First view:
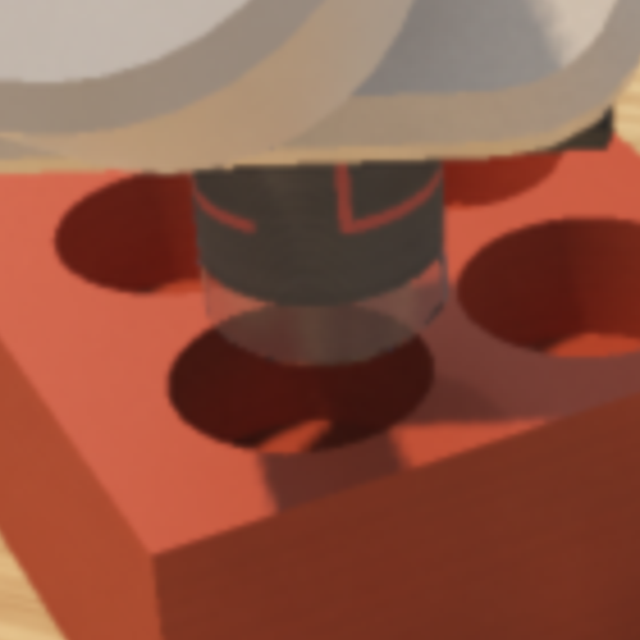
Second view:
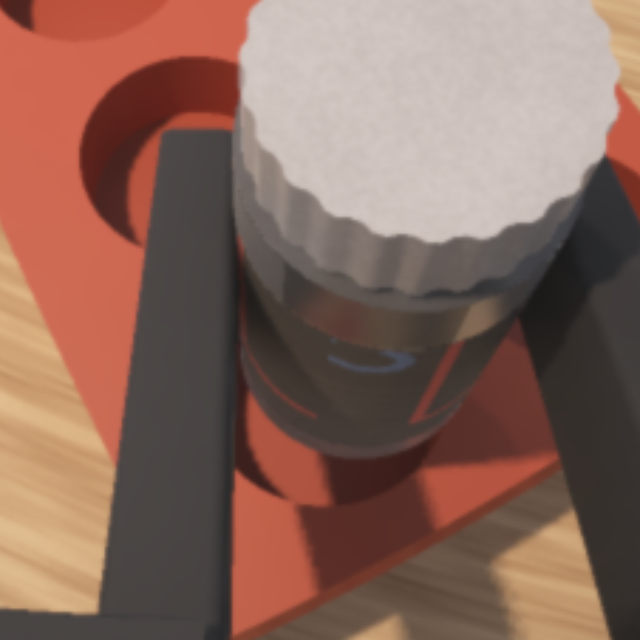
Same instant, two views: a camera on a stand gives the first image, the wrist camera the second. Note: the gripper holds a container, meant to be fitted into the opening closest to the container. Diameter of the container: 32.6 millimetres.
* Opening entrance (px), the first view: (300, 374)
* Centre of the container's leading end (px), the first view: (327, 305)
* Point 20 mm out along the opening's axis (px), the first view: (289, 247)
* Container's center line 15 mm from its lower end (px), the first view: (319, 208)
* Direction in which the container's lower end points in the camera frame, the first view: [0.07, 0.86, 0.50]
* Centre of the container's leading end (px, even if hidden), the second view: (358, 349)
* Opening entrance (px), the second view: (326, 386)
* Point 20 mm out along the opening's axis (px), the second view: (334, 349)
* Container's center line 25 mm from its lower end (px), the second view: (374, 292)
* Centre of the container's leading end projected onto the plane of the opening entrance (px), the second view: (353, 366)
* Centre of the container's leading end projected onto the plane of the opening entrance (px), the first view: (331, 360)

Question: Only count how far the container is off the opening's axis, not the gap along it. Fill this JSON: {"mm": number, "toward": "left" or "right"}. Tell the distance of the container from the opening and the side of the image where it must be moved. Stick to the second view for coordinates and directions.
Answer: {"mm": 3.1, "toward": "left"}

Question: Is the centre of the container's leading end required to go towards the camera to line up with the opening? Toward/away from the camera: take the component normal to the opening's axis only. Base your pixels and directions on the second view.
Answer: Yes

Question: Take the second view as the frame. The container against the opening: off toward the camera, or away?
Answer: away
